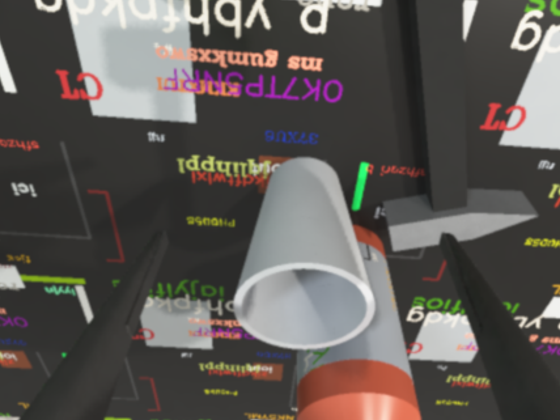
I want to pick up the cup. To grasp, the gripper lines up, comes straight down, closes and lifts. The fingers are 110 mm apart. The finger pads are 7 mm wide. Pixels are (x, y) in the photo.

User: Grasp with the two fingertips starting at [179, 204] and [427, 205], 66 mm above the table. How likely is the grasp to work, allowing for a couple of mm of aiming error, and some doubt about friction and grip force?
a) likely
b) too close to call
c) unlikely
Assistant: c
